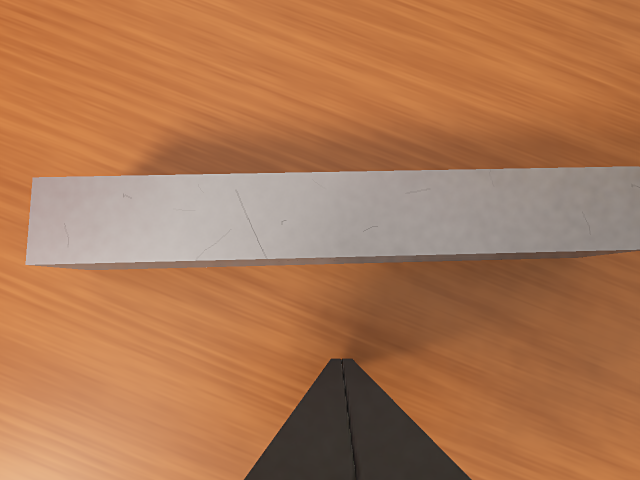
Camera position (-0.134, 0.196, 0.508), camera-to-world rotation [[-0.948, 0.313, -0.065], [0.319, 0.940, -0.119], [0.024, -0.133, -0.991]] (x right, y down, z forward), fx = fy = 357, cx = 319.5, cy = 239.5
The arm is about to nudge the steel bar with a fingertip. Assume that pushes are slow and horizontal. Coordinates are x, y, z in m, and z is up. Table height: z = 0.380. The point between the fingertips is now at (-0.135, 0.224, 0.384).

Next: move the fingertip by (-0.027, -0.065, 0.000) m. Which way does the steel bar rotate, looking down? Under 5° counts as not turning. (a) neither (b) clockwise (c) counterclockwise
c
